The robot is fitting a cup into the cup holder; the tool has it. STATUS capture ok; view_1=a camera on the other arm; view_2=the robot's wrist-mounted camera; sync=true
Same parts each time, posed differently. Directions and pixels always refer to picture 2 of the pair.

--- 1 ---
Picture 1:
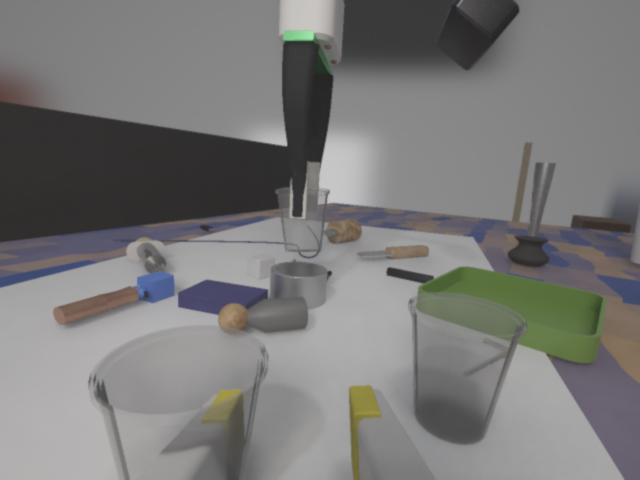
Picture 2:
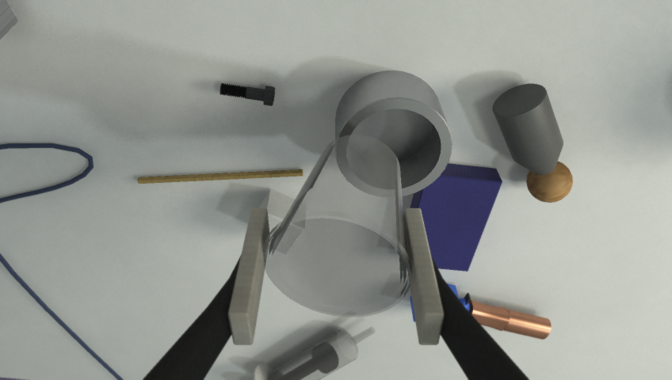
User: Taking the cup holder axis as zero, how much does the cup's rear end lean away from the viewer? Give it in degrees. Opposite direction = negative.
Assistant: 3
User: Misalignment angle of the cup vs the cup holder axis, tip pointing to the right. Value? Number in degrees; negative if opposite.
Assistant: 11
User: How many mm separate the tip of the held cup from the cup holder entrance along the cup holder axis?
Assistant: 11.4 mm

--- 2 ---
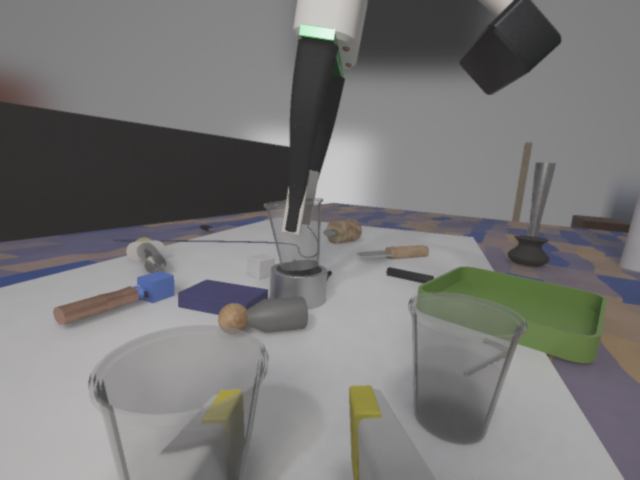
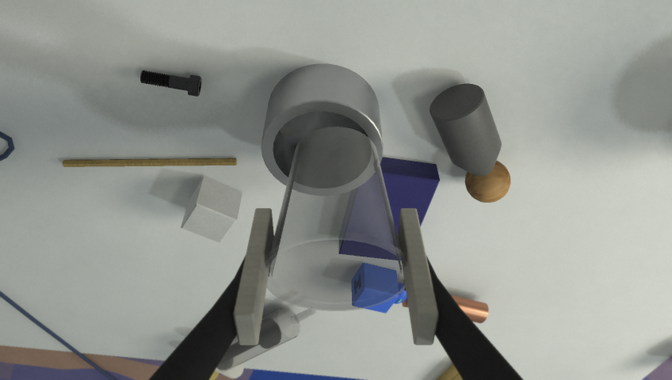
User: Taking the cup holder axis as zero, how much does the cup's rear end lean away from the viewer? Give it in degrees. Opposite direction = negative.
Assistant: 8
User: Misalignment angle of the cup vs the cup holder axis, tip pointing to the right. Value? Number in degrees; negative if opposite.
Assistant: 0
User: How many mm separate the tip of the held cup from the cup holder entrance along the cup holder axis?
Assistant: 4.3 mm

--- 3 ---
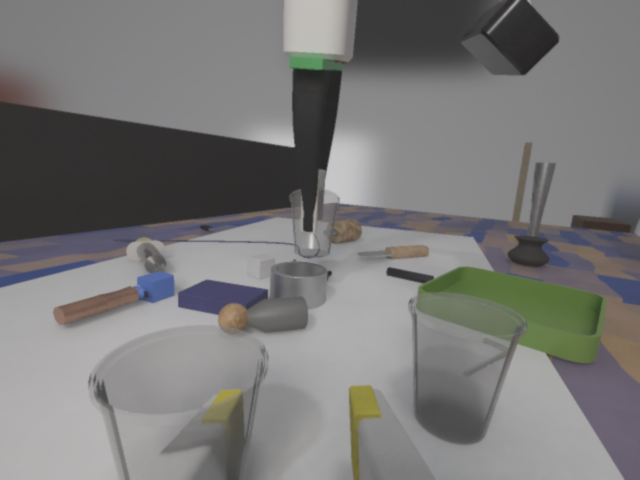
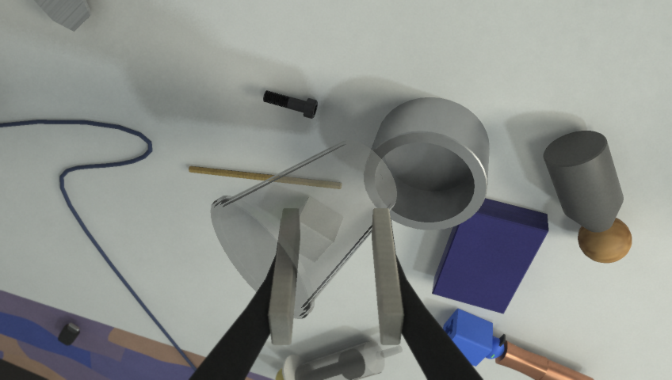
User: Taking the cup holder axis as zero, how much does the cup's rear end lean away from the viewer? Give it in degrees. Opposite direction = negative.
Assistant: 10
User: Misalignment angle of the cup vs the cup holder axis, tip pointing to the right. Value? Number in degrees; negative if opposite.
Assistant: 27
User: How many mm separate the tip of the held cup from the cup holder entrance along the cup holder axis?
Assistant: 8.7 mm
